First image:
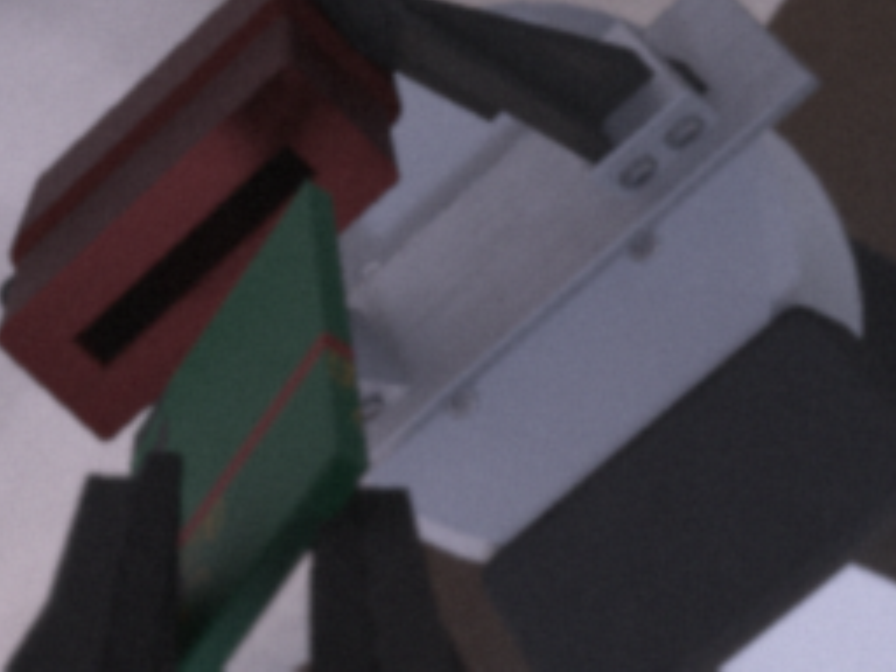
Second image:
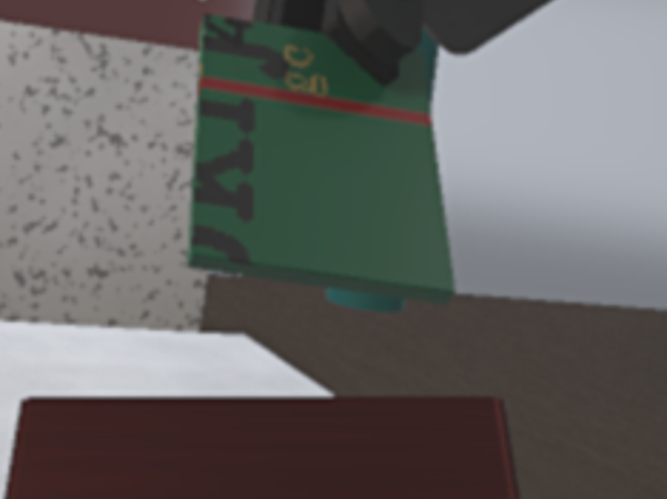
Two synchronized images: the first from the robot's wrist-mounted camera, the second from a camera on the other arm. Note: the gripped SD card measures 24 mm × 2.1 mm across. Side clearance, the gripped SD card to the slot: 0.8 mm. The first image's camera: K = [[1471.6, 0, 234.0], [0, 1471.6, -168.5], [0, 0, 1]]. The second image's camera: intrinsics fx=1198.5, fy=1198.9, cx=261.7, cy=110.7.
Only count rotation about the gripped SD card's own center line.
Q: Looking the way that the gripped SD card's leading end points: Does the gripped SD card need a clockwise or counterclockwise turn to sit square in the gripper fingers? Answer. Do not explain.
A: Counterclockwise

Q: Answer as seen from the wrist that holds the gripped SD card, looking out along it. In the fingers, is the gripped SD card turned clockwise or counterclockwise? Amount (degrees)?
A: Clockwise, 31°

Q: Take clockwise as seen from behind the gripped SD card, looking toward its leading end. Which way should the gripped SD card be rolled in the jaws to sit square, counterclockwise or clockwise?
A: Counterclockwise

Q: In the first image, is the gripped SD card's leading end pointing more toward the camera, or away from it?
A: Away
